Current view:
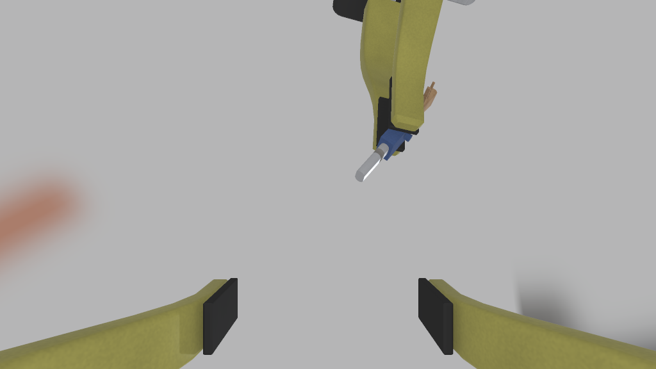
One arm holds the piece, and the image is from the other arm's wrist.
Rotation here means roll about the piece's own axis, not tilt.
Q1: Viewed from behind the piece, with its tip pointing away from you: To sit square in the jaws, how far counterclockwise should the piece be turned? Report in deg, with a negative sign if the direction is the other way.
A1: +8
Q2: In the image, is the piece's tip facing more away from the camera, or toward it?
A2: Toward
